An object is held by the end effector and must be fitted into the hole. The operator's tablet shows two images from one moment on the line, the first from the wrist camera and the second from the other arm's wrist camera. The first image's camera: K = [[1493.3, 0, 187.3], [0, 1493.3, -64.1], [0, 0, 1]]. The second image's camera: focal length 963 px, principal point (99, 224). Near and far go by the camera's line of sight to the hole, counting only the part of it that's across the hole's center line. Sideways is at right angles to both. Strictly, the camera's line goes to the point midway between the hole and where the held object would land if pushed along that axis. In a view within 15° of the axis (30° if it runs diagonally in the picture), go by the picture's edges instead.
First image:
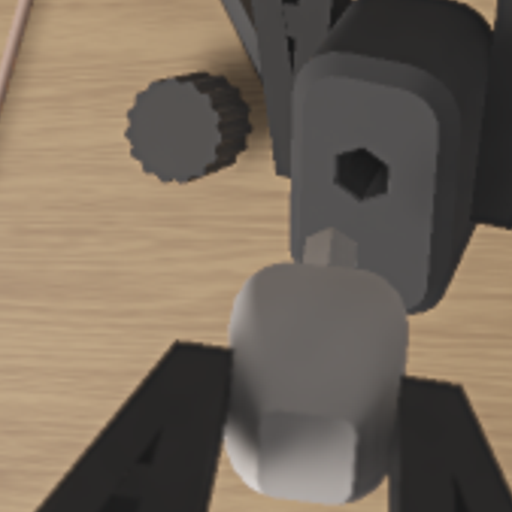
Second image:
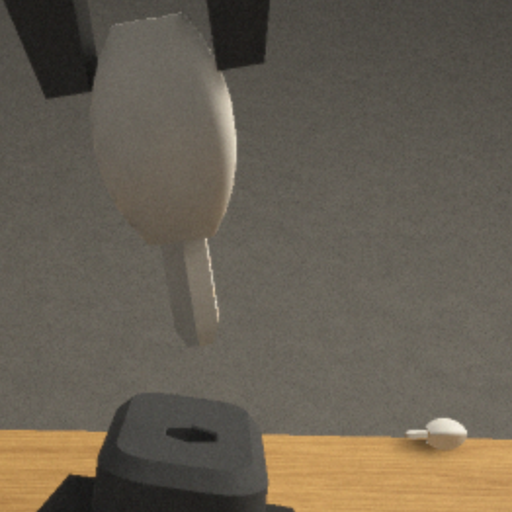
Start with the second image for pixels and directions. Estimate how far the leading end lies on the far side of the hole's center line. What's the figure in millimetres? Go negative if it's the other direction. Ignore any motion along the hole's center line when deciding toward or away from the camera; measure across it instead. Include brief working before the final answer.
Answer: The second image: leading end at (200, 341), hole at (191, 433)
The first image: leading end at (331, 243), hole at (362, 175)
Let g be the gap along the axis, d the offset away from the second image's camera, and s the offset to the right in the second image
s ≈ -0.2 mm
In the second image it looks 8.9 mm out along the axis: 0.96 g + 0.29 d = 8.9
In the first image it looks 6.3 mm out along the axis: 0.59 g + 0.74 d + 0.32 s = 6.3
Solving: g = 8.8 mm, d = 1.6 mm
Answer: 1.6
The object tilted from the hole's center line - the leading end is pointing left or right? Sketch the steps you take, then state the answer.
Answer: Leading end at (200, 341)
30 mm back along its center line: (150, 36)
If it were straight, that would be at (237, 35)
The difference has a component of 83.8 px left
At about 10.68 px/mm, that's 83.8 / 10.68 = 7.8 mm
Its rear end leans asin(7.8 / 30) = 15° that way, so its leading end points right
Answer: Right
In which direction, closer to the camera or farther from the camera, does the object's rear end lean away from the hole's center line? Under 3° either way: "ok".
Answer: Closer
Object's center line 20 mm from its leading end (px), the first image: (316, 365)
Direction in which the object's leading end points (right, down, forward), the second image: [0.17, 0.96, 0.21]
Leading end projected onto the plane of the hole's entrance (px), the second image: (189, 428)
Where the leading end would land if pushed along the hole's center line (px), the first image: (363, 190)
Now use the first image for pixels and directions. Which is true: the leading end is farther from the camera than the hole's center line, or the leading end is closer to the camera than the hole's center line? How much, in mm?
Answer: 1.4 mm farther
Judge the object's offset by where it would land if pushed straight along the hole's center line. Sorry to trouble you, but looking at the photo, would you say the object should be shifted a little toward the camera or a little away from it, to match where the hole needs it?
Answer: toward
